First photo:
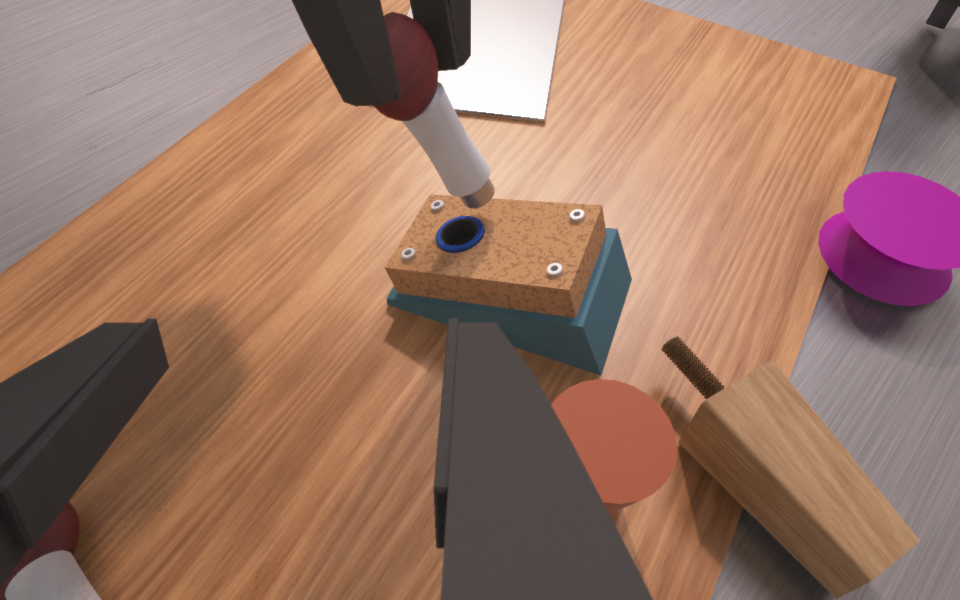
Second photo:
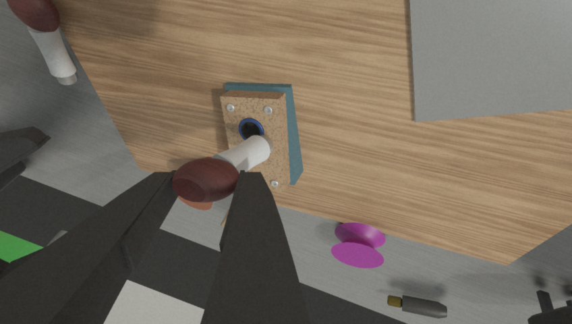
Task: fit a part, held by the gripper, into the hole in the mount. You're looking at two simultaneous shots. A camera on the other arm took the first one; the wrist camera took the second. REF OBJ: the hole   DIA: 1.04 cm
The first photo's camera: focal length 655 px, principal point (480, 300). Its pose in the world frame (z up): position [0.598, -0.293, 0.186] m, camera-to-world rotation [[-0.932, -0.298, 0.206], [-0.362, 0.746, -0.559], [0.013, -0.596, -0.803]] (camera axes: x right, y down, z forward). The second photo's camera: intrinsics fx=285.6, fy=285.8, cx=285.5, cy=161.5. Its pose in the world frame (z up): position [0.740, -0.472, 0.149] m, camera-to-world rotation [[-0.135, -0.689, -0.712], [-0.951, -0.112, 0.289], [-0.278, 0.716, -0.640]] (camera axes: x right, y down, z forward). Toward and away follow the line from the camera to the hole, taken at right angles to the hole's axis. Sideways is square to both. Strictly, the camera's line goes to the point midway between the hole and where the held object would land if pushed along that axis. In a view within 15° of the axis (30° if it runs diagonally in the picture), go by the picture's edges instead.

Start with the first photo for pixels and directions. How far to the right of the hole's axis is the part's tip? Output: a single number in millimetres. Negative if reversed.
8.7
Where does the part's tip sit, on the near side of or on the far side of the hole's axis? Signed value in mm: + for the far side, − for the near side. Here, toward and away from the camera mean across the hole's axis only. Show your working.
The first photo: tip at (479, 196), hole at (459, 231)
The second photo: tip at (265, 144), hole at (250, 131)
Let g be the gap along the axis, d the offset away from the first photo's camera, and s the offset to the right in the first photo
s ≈ 8.7 mm
In the first photo it looks 7.5 mm out along the axis: 0.77 g + 0.64 d - 0.02 s = 7.5
In the second photo it looks -0.5 mm out along the axis: 0.58 g - 0.8 d + 0.14 s = -0.5
Solving: g = 5.1 mm, d = 5.8 mm
Answer: 5.8
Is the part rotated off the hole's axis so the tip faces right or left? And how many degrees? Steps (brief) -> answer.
Tip at (479, 196)
30 mm back along its center line: (429, 115)
If it were straight, that would be at (450, 104)
The difference has a component of 23.5 px left
At about 3.97 px/mm, that's 23.5 / 3.97 = 5.9 mm
Its rear end leans asin(5.9 / 30) = 11° that way, so its tip points right
Answer: 11° right
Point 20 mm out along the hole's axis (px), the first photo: (438, 176)
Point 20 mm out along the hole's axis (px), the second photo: (233, 149)
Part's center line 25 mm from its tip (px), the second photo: (236, 161)
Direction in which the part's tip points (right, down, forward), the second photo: [0.43, -0.34, 0.84]
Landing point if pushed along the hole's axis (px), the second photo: (268, 139)
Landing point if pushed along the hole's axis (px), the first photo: (483, 209)
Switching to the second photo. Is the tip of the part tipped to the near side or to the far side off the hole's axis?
Far side
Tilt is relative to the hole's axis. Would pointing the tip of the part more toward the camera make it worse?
No
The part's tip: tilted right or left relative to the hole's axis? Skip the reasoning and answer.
Right
